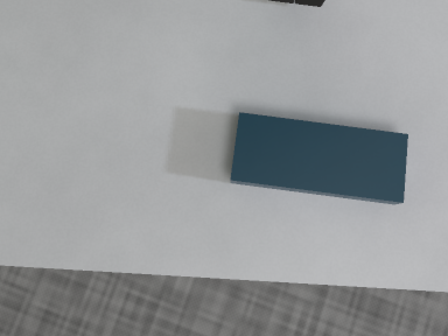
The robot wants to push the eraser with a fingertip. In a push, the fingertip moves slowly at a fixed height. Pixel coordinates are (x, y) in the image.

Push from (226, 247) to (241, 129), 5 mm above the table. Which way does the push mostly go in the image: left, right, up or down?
up

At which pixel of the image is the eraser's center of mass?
(317, 159)

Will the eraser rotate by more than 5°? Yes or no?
Yes
